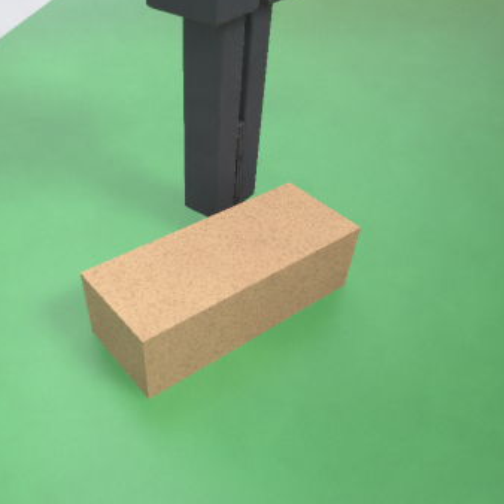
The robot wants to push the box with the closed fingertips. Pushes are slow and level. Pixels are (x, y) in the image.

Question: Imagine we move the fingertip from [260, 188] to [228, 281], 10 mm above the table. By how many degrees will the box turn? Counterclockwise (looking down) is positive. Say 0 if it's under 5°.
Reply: -13
